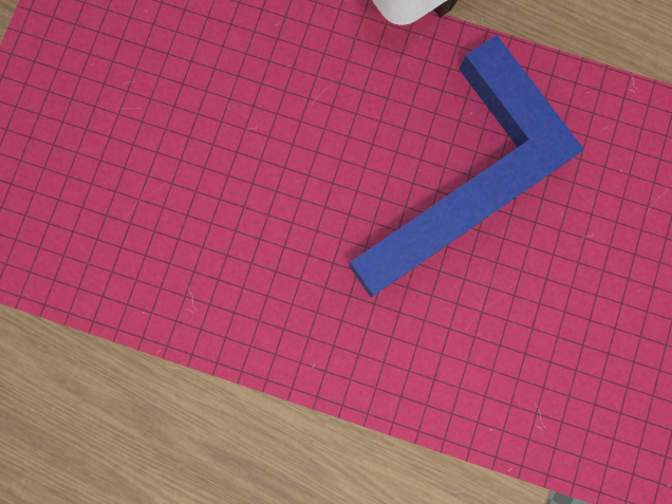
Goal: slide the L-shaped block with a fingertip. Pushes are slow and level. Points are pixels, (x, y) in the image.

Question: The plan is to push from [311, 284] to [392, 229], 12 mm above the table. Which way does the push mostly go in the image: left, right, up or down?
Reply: right

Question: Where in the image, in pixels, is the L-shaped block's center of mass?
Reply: [478, 173]

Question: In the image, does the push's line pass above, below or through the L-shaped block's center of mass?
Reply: Through it

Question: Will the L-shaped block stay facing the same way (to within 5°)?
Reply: Yes.
